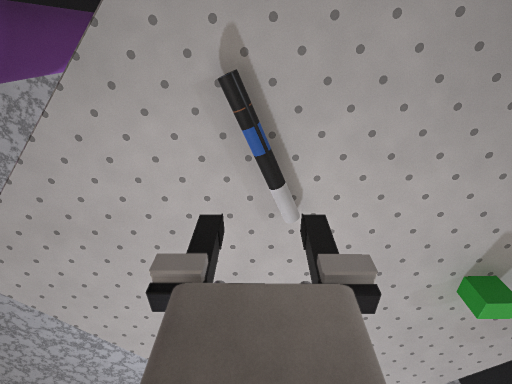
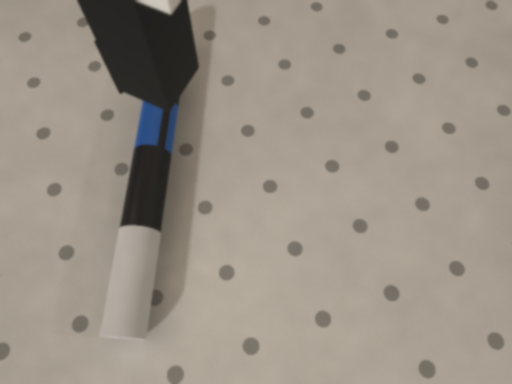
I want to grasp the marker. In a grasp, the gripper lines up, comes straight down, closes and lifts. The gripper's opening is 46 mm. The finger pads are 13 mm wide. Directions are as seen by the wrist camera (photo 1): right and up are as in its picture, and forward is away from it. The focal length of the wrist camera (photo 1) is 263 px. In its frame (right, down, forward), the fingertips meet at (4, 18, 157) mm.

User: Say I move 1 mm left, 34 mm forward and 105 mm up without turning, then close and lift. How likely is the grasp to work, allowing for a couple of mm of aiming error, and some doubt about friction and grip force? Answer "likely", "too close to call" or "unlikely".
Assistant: unlikely

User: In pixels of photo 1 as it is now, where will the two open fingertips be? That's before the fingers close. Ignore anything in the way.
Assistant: (228, 72) and (291, 71)

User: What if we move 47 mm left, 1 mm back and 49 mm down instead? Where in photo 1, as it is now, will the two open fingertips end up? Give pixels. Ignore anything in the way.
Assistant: (144, 305) and (222, 305)

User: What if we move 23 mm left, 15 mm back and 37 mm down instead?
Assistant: (178, 293) and (263, 293)

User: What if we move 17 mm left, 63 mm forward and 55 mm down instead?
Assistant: (213, 279) and (268, 279)

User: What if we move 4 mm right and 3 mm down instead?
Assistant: (231, 228) and (308, 228)

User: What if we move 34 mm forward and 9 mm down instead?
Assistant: (229, 228) and (292, 228)

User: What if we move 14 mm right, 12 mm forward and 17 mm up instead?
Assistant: (247, 193) and (318, 192)

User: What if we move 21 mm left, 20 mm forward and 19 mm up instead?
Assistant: (196, 190) and (264, 190)
